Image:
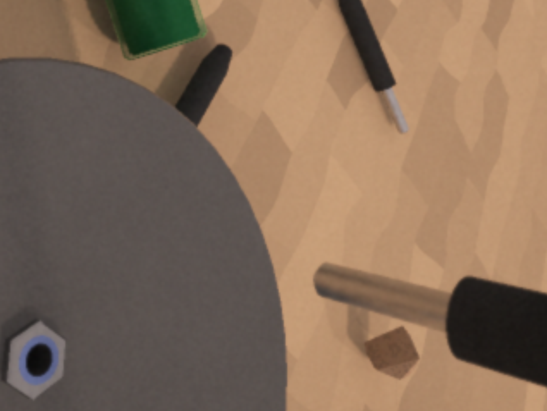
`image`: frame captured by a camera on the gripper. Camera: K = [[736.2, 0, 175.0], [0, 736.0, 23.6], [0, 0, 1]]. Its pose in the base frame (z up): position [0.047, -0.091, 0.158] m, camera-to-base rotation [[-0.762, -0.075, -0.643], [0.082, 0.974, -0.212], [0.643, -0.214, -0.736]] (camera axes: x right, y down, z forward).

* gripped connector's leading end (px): (320, 278)
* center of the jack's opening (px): (39, 359)
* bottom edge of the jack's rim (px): (36, 376)
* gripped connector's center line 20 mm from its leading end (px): (485, 322)
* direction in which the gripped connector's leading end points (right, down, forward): [-0.66, 0.04, 0.75]
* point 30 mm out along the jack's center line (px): (167, 390)
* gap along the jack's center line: 45 mm
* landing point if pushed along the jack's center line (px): (105, 267)
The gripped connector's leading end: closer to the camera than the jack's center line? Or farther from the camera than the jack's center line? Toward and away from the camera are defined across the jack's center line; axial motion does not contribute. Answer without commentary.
farther
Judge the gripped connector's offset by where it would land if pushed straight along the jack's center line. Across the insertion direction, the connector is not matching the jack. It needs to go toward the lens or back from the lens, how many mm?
Toward the lens, 9 mm.
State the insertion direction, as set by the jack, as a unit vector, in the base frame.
[0.00, 0.00, -1.00]
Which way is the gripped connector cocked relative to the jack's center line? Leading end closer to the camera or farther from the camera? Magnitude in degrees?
closer, 4°
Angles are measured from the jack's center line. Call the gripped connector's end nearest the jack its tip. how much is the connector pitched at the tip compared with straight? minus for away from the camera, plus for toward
+4°
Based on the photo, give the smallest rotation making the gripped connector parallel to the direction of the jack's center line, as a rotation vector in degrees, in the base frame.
[10, 1, 0]
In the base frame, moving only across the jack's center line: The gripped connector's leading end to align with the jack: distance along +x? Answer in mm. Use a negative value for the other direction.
13
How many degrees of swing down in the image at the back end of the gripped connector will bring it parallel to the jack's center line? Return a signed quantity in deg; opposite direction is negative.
-9
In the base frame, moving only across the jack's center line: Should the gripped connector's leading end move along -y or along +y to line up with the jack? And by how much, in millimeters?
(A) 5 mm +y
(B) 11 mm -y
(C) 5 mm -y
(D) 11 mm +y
D
